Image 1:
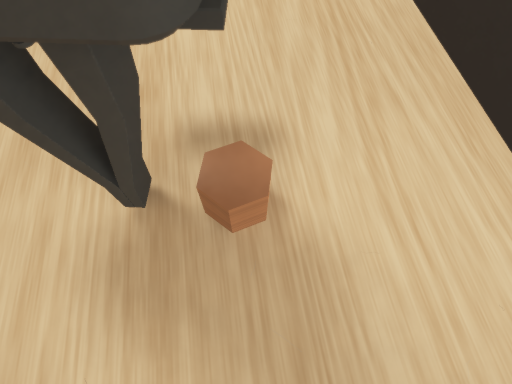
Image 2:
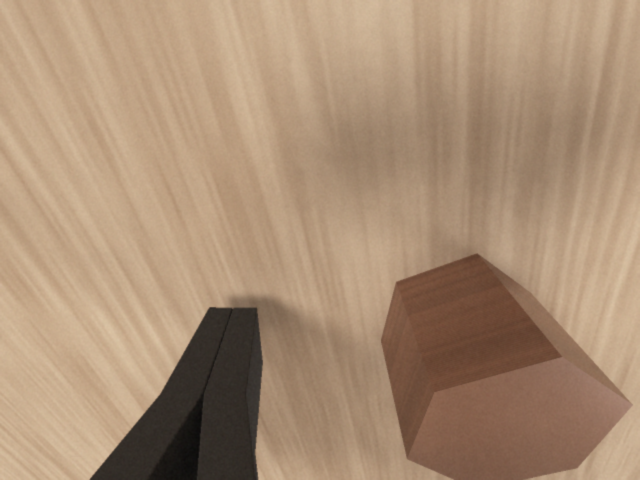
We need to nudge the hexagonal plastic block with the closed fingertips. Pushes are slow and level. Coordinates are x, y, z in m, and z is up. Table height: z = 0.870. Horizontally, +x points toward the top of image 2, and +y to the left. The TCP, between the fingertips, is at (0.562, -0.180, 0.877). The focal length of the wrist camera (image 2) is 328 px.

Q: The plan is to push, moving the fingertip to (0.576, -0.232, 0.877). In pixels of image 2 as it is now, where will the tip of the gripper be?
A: (442, 294)

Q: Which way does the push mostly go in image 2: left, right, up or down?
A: right

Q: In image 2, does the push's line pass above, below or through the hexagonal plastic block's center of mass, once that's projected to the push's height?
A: Above it

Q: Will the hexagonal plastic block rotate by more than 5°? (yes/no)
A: yes
